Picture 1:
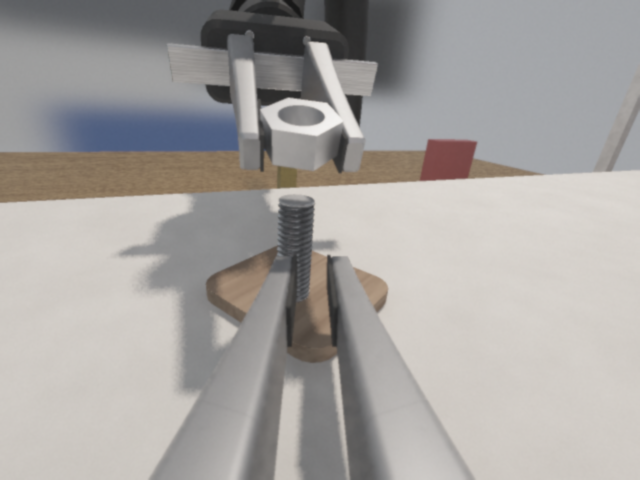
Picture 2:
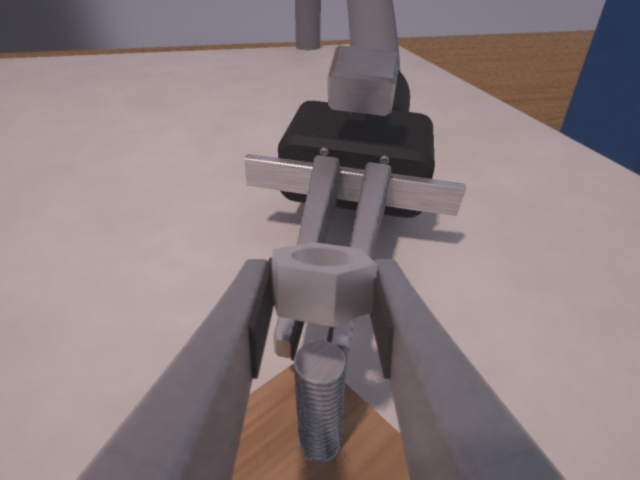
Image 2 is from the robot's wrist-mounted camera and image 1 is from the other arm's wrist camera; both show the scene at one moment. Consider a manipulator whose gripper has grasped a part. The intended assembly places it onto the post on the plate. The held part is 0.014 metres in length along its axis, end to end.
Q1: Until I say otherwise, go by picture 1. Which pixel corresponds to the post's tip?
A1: (296, 199)

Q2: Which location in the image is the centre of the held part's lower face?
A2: (299, 150)

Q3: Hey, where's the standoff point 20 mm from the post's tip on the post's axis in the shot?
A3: (298, 149)

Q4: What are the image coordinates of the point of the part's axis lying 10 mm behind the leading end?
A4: (301, 124)

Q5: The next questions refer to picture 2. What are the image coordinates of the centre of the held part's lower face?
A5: (320, 303)

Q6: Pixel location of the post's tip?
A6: (319, 359)

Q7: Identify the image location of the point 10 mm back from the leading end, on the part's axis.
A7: (322, 269)

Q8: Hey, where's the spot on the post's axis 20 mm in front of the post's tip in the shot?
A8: (319, 312)

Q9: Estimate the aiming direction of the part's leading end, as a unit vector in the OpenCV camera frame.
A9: [-0.05, 0.97, 0.24]

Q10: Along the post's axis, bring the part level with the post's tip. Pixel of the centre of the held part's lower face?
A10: (320, 351)

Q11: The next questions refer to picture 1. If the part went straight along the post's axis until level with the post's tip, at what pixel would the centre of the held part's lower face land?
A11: (297, 201)

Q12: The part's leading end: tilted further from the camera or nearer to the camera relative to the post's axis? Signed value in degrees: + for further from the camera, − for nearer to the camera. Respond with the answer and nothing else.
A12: 22

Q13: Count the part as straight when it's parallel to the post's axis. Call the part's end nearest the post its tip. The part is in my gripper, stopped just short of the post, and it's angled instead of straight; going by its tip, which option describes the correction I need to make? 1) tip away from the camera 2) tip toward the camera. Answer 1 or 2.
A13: 2

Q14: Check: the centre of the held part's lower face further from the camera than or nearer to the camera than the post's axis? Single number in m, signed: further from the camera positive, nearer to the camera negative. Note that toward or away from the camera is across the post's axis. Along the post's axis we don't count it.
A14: -0.0029

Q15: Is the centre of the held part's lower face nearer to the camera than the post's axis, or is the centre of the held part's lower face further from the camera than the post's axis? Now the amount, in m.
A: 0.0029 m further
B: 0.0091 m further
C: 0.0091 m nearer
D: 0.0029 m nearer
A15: D
